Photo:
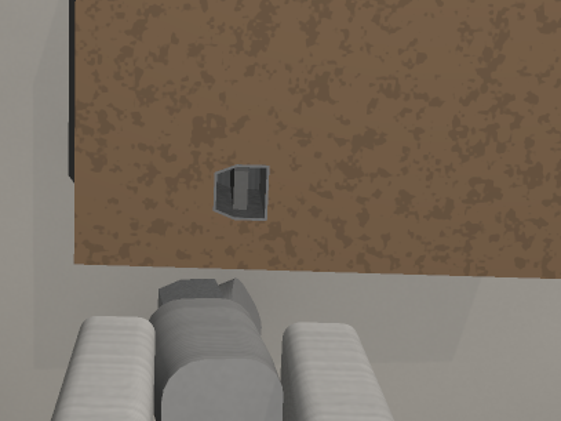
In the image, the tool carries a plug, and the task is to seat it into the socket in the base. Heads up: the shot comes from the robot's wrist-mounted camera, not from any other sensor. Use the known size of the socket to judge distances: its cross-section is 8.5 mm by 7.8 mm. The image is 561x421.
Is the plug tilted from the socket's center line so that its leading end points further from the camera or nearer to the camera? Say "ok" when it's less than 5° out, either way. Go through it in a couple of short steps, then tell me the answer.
Leading end at (186, 309)
20 mm back along its center line: (209, 374)
If it were straight, that would be at (186, 399)
The difference has a component of 21.6 px nearer to the camera
At about 8.27 px/mm, that's 21.6 / 8.27 = 2.6 mm
Its rear end leans asin(2.6 / 20) = 7° that way, so its leading end points further from the camera
Final answer: further
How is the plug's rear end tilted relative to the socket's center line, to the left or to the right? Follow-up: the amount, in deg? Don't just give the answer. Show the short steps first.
Leading end at (186, 309)
20 mm back along its center line: (209, 374)
If it were straight, that would be at (186, 399)
The difference has a component of 24.4 px to the right
At about 9.14 px/mm, that's 24.4 / 9.14 = 2.7 mm
Its rear end leans asin(2.7 / 20) = 8° that way, so its leading end points to the left
Final answer: 8° right
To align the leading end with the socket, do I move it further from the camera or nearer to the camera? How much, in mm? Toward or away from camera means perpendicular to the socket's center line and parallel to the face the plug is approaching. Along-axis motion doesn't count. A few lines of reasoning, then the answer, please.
Leading end at (186, 309), socket at (241, 192)
Gap along the axis ≈ 31.9 mm
Pushed straight in, it lands at (185, 209)
Its miss has a component of 13.8 px further from the camera
Scale that way ≈ 5.96 px/mm
Offset = 13.8 / 5.96 = 2.3 mm
Final answer: 2.3 mm nearer
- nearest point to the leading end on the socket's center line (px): (254, 288)
